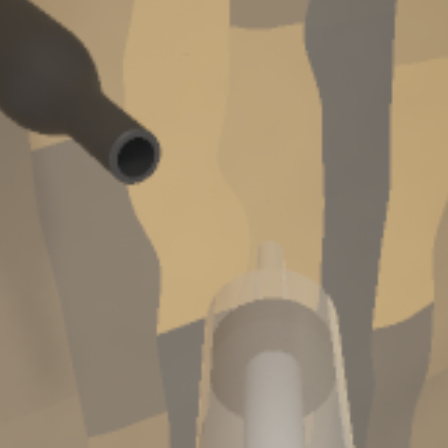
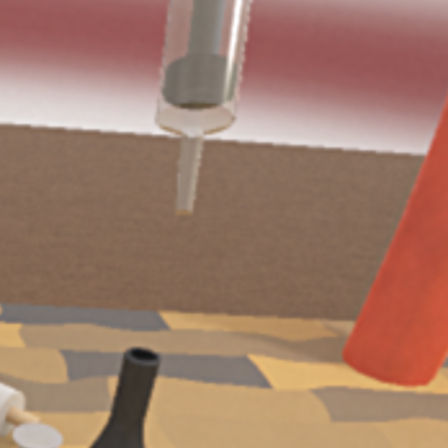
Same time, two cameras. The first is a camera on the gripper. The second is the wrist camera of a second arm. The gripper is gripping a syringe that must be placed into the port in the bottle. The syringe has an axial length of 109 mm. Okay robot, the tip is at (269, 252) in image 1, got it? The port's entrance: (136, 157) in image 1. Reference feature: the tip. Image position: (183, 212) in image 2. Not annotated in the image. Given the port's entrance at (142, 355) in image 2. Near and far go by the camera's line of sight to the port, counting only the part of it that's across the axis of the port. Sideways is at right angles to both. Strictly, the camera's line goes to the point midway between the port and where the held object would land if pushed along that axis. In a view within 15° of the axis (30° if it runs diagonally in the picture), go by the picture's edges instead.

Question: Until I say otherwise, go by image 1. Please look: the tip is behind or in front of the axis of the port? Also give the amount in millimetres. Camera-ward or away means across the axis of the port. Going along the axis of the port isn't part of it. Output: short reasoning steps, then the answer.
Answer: Image 1: tip at (269, 252), port at (136, 157)
Image 2: tip at (183, 212), port at (142, 355)
Let g be the gap along the axis, d the offset away from image 1's camera, and s the offset downward in image 1
s ≈ -2.7 mm
In image 1 it looks 28.1 mm out along the axis: 0.58 g + 0.82 d + 0.01 s = 28.1
In image 2 it looks 39.9 mm out along the axis: 0.91 g - 0.37 d + 0.21 s = 39.9
Solving: g = 45.4 mm, d = 2.2 mm
Final answer: 2.2 mm behind
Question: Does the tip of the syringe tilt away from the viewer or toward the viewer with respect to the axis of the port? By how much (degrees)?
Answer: 25° away
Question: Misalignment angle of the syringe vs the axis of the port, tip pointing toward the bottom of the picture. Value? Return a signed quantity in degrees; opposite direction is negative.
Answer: -21
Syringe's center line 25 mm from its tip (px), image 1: (271, 328)
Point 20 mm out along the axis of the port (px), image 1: (183, 198)
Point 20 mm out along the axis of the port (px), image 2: (157, 295)
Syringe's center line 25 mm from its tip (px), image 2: (194, 119)
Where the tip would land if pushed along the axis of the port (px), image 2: (145, 360)
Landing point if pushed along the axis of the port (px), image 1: (151, 153)
